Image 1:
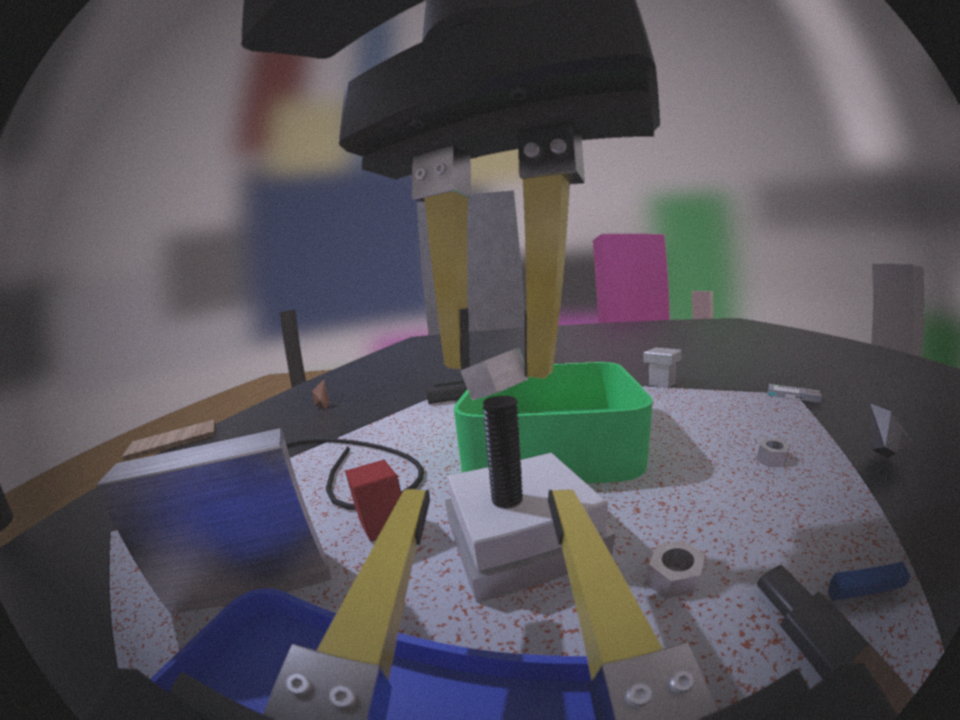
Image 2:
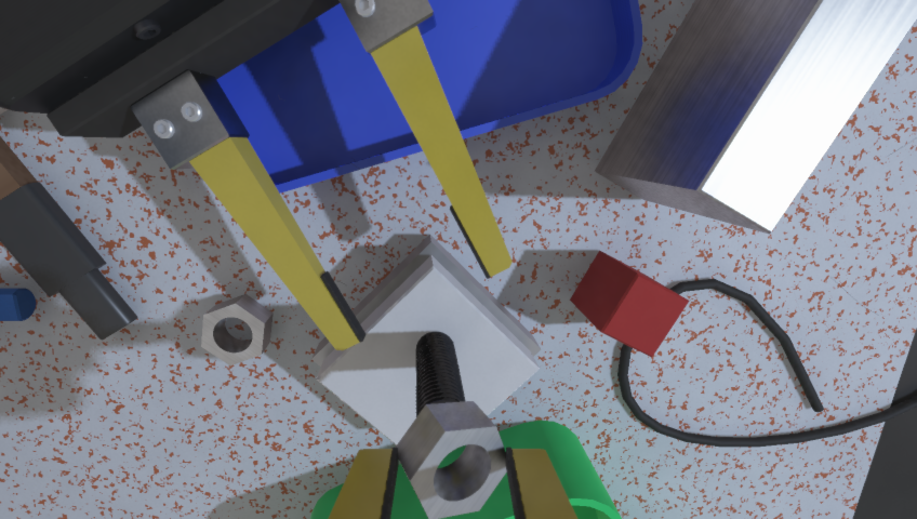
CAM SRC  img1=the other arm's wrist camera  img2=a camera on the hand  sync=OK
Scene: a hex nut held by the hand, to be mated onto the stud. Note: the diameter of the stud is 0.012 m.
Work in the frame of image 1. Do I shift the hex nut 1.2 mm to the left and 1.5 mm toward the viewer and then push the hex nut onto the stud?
Not yet. Swing the hex nut's back end 17° to the right and 11° toward the viewer, pivoting on its leading end. Then make that move, and slide it straight on.
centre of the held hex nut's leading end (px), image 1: (502, 387)
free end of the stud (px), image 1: (499, 400)
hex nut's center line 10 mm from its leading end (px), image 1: (491, 359)
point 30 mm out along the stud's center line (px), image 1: (492, 308)
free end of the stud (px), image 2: (443, 424)
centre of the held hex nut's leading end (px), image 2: (442, 442)
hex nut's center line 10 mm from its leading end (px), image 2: (462, 472)
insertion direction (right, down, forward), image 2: [-0.07, -0.24, 0.97]
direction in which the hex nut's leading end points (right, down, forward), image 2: [-0.41, -0.25, 0.88]
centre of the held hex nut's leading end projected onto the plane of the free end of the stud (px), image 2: (441, 432)
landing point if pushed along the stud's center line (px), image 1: (503, 398)
